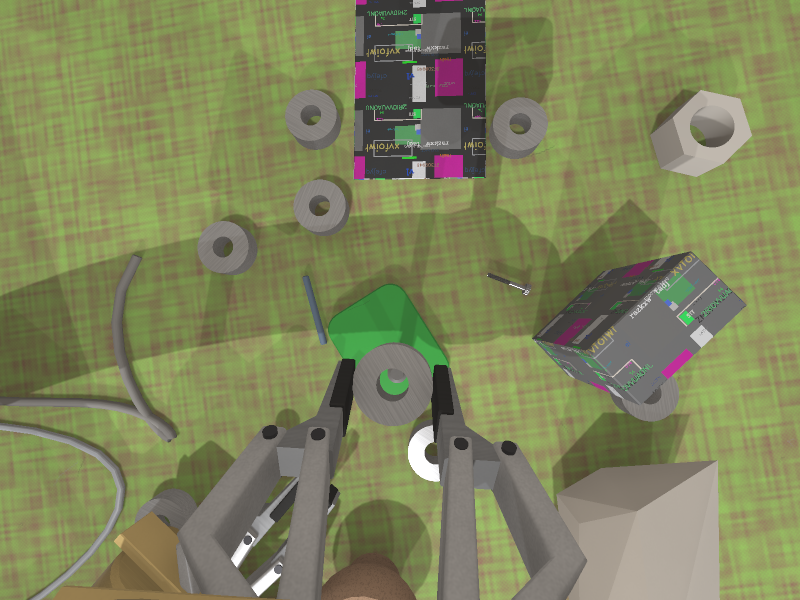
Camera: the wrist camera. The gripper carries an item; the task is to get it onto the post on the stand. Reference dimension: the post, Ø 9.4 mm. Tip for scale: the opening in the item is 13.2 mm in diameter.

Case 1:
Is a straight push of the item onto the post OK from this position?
Yes. It's lined up and straight, so guide it straight on.
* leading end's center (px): x=394, y=379
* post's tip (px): x=396, y=373
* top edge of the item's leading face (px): x=394, y=342
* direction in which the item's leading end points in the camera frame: [0.06, 0.05, 1.00]
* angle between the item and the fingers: 30°
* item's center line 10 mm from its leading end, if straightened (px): x=393, y=384
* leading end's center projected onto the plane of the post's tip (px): x=396, y=375
